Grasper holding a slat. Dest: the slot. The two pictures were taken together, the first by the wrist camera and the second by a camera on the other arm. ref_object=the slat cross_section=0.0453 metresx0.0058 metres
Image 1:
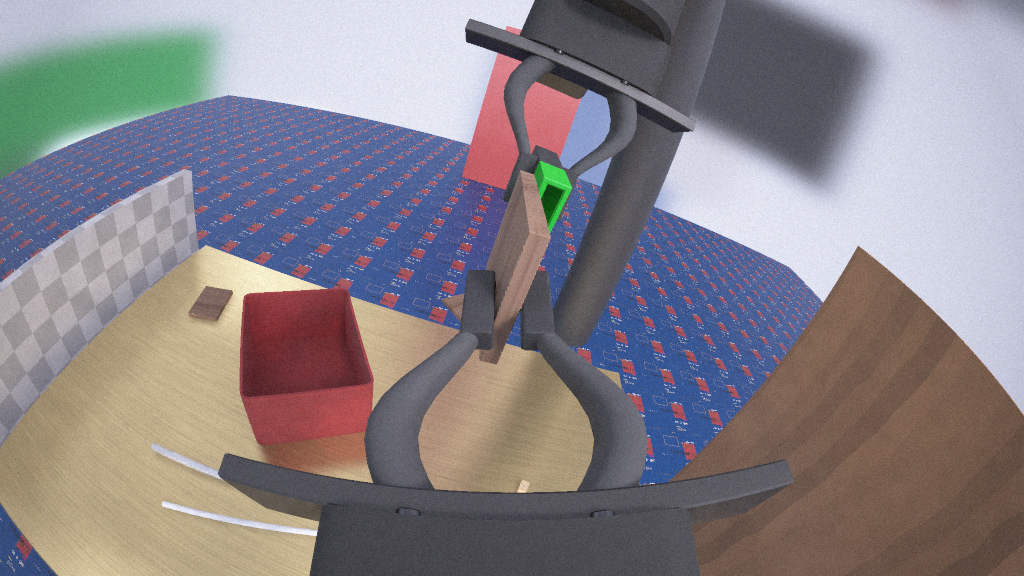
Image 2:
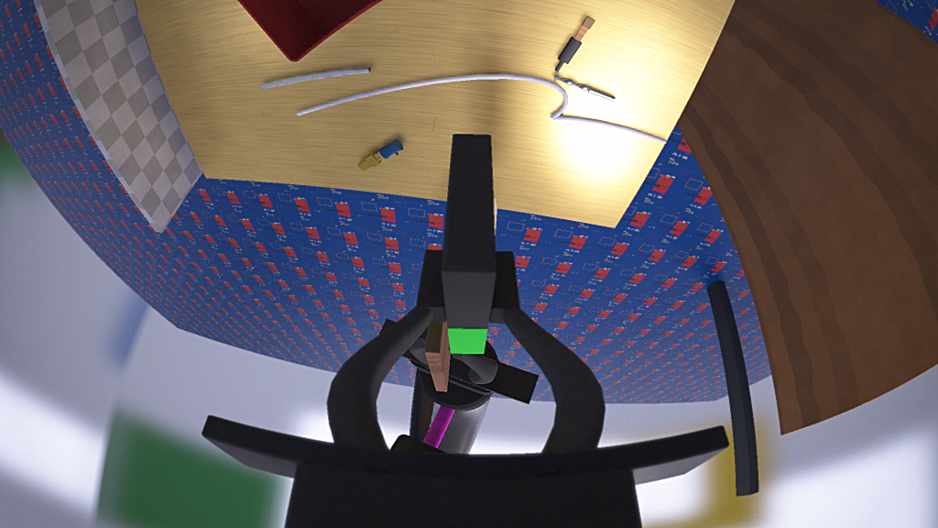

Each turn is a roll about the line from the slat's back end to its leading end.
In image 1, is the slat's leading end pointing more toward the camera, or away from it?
Away
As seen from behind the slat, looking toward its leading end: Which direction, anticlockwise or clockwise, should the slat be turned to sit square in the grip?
Anticlockwise
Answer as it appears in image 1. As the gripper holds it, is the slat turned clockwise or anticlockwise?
Clockwise
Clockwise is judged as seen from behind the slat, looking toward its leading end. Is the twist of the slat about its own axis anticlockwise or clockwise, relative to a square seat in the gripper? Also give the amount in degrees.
18° clockwise
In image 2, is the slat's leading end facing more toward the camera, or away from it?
Toward
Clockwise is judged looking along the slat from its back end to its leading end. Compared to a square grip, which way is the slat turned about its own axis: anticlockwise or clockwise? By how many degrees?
18° clockwise
